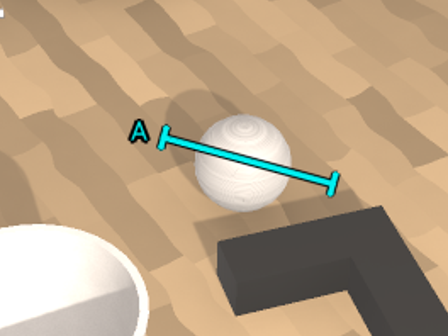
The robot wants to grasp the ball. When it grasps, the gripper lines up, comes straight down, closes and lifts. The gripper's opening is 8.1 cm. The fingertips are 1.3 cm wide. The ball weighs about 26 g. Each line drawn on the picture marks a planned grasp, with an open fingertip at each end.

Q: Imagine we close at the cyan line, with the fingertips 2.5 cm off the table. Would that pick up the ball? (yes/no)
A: yes
